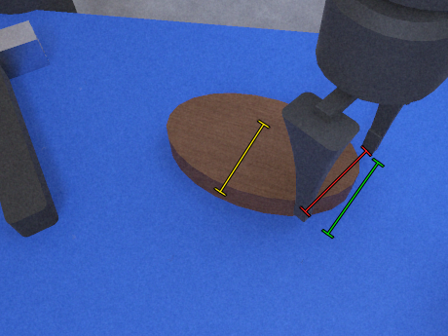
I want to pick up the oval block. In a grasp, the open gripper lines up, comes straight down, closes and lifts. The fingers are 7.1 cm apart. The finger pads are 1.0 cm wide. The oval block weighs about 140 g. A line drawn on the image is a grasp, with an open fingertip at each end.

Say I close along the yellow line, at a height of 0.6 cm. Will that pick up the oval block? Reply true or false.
false
